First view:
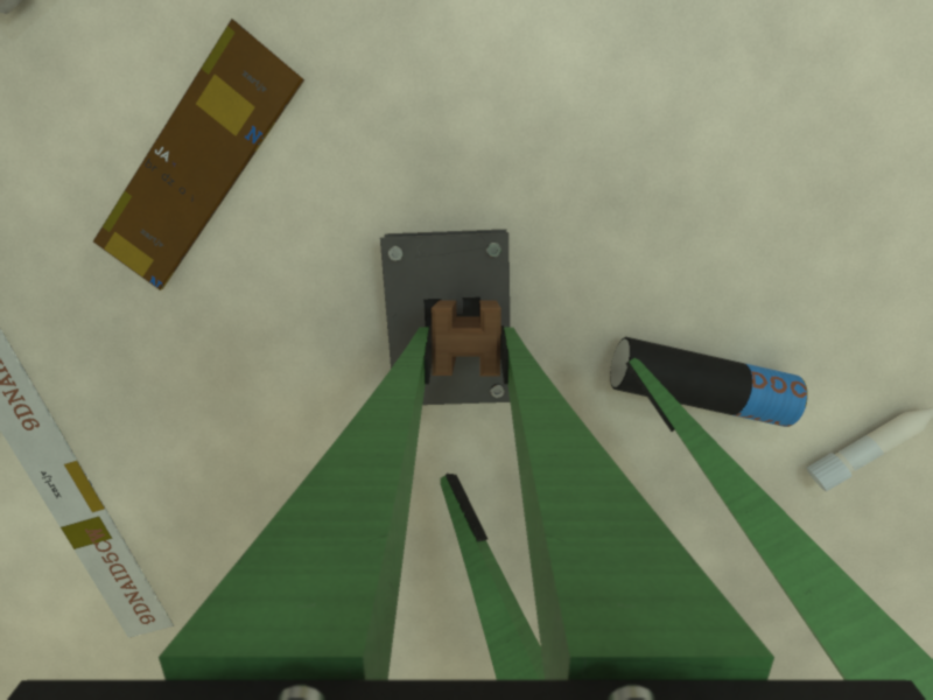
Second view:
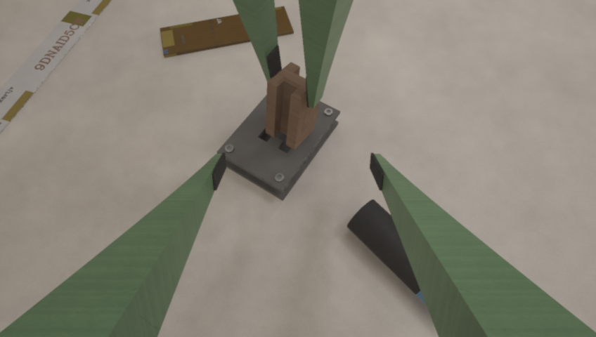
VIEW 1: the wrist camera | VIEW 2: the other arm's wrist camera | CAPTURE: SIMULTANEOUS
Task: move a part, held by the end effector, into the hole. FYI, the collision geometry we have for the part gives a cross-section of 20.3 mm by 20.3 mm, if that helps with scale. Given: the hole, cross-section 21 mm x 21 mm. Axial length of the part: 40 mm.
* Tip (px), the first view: (468, 328)
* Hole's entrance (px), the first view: (453, 325)
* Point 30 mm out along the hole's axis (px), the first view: (450, 350)
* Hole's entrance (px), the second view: (282, 132)
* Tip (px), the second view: (290, 132)
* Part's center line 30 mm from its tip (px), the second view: (294, 93)
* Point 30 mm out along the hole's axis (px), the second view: (280, 100)
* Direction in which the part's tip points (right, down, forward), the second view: [-0.09, 0.59, 0.80]
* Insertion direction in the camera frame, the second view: [-0.01, 0.48, 0.88]
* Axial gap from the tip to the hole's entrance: 4.8 mm
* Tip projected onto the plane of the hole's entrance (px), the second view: (290, 136)
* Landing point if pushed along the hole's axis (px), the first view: (468, 324)

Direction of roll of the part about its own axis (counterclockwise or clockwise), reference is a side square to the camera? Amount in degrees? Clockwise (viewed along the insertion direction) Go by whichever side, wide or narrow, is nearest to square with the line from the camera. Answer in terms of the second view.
Clockwise, 31 degrees

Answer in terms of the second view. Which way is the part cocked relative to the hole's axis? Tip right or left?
Left

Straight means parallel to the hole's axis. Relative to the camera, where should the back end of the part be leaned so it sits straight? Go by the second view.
Toward the camera

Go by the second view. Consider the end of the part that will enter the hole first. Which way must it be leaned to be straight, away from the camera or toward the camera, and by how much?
Away from the camera, 8°

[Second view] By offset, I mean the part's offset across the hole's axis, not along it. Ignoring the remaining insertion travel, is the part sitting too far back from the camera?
No.

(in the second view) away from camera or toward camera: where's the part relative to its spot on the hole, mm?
toward camera, 3.1 mm
